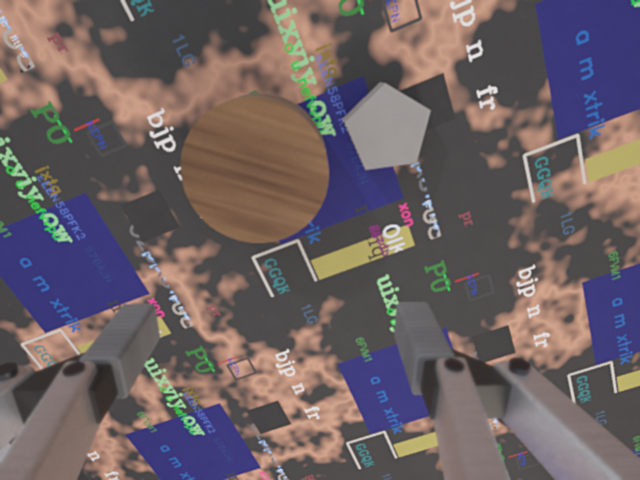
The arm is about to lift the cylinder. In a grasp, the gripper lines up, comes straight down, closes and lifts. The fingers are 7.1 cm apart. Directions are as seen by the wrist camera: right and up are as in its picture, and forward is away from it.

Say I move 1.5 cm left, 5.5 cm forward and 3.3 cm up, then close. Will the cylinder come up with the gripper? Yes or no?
No

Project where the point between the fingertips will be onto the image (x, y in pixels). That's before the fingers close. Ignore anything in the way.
(256, 218)

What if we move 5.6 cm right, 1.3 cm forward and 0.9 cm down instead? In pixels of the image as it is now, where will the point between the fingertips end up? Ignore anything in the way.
(450, 340)

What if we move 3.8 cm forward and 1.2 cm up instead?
(287, 271)

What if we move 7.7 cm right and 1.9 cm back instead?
(570, 334)

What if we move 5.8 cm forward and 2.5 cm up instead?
(290, 239)
